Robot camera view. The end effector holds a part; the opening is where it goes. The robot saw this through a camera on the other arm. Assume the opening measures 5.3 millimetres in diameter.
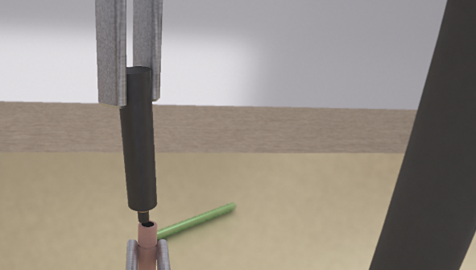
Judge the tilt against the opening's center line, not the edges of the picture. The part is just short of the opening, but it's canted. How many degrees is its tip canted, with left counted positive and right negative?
-4°
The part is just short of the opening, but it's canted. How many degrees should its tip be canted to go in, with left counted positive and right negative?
+4°
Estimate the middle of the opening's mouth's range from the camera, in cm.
16.3 cm
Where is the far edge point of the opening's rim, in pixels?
[147, 221]
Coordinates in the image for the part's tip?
[143, 220]
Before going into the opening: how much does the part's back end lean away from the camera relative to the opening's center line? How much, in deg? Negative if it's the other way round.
-6
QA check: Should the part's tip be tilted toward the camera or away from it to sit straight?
The tip should be tilted 6° toward the camera.
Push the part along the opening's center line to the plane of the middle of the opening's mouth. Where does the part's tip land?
[143, 224]
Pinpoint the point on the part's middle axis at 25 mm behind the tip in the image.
[139, 164]
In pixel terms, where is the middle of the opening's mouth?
[147, 224]
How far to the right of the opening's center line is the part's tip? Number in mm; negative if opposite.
-2
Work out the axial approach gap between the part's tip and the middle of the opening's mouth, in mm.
2
